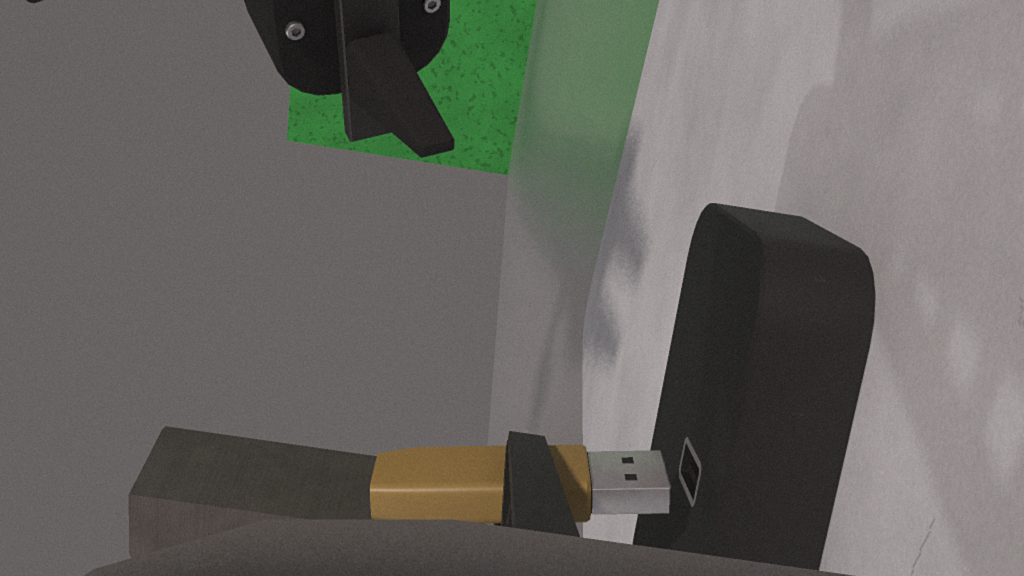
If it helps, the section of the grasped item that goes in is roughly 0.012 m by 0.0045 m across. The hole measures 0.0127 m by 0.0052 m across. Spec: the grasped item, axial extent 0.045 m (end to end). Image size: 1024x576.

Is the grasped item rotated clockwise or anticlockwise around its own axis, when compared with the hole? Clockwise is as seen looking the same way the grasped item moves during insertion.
Clockwise

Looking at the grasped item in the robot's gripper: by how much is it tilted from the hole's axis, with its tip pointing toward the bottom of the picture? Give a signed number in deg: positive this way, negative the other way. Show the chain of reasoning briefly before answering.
Tip at [665, 481]
30 mm back along its center line: [471, 483]
If it were straight, that would be at [473, 453]
The difference has a component of 30.6 px toward the bottom of the picture
At about 6.6 px/mm, that's 30.6 / 6.6 = 4.6 mm
Its tail end leans asin(4.6 / 30) = 9° that way, so its tip points toward the top of the picture
Final answer: -9

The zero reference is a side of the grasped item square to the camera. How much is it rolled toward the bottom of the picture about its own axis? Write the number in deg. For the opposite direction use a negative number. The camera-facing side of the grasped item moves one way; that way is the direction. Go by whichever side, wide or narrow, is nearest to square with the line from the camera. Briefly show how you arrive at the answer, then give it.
Across its tip, its midline runs from [665, 493] to [666, 468]
Square to the camera, that would run from [666, 495] to [665, 466]
So it's rolled about 30° toward the bottom of the picture
Final answer: 30

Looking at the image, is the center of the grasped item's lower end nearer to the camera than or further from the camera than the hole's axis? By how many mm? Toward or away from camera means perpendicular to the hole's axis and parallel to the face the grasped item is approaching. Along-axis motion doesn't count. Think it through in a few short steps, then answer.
Tip at [665, 481], hole at [689, 470]
Gap along the axis ≈ 4.9 mm
Pushed straight in, it lands at [696, 485]
Its miss has a component of 8.6 px nearer to the camera
Scale that way ≈ 1.47 px/mm
Offset = 8.6 / 1.47 = 5.9 mm
Final answer: Nearer, 5.9 mm

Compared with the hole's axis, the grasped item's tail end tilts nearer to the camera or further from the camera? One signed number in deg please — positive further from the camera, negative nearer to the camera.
5

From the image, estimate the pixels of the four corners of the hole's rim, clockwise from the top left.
[686, 442], [700, 470], [693, 501], [680, 471]

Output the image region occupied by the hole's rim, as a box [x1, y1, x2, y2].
[680, 442, 700, 501]

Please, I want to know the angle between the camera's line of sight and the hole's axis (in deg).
77°

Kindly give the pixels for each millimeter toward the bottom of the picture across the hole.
6.3

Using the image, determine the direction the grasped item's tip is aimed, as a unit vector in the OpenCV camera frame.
[1.00, -0.02, -0.01]
